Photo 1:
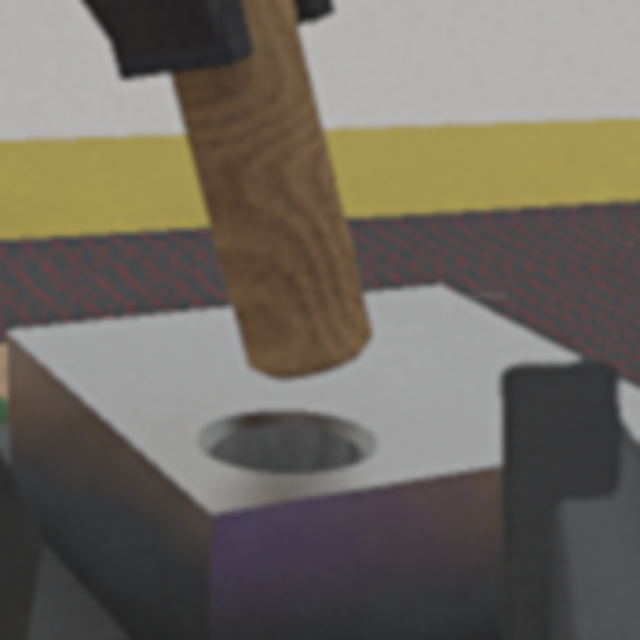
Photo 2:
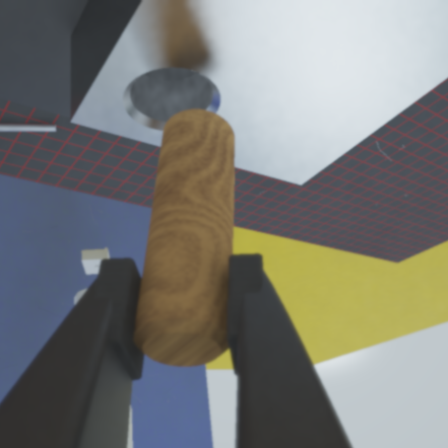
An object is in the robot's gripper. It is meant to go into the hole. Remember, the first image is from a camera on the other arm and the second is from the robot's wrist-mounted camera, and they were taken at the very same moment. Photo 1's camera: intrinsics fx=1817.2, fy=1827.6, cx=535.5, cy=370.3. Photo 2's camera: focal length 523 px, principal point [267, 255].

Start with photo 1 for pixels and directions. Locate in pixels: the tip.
[313, 360]
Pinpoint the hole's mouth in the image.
[287, 440]
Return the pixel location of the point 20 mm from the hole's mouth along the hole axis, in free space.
[292, 311]
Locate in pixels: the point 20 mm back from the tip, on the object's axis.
[281, 233]
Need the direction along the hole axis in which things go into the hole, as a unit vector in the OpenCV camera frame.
[-0.07, 0.95, 0.31]
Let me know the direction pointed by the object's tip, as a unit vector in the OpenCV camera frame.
[0.20, 0.92, 0.33]
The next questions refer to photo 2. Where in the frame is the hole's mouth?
[172, 102]
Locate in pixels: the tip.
[199, 133]
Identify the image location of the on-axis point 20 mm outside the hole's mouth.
[178, 163]
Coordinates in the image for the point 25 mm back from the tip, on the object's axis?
[194, 201]
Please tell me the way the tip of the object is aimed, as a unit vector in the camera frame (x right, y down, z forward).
[-0.02, -0.80, 0.59]
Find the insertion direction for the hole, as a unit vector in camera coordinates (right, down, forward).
[-0.14, -0.92, 0.37]
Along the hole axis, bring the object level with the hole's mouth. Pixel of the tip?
[196, 101]
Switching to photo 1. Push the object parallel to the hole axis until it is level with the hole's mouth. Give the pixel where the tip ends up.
[311, 428]
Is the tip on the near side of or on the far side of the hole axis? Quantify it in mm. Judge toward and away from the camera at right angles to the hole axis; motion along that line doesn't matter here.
5.5 mm to the far side
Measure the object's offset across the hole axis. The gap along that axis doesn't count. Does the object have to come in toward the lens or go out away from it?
in
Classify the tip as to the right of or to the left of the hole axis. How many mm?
3.4 mm right
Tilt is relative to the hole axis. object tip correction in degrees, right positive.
-16
